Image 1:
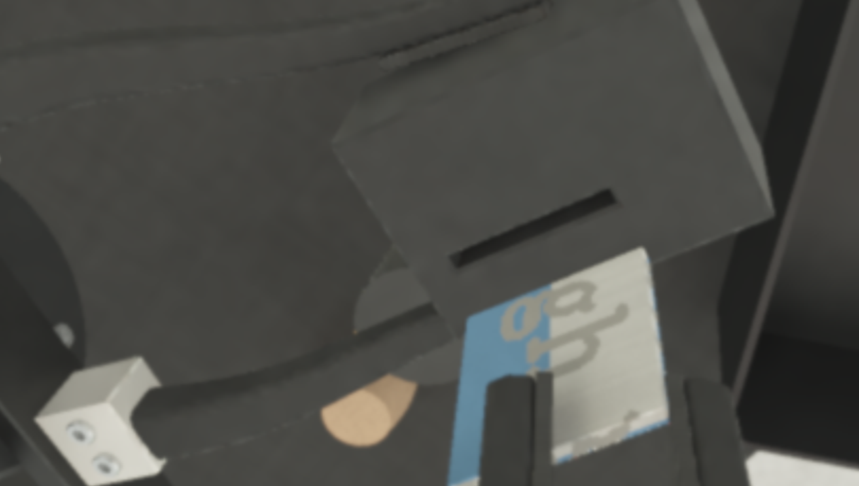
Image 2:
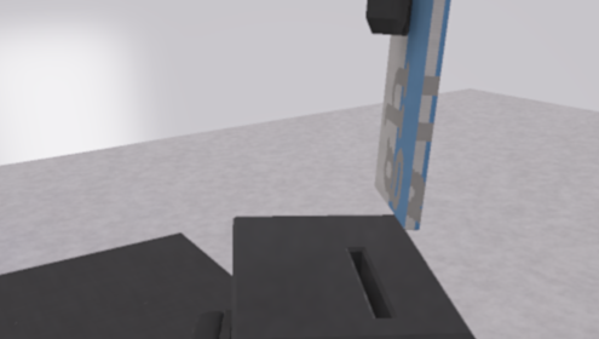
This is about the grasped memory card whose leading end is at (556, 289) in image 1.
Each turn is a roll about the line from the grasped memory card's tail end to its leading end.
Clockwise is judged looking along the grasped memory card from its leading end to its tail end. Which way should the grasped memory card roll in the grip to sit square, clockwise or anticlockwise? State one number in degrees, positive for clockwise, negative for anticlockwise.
-27
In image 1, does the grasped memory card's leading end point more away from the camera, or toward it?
Away
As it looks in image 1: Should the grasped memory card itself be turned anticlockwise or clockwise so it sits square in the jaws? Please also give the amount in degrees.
Clockwise, 27°
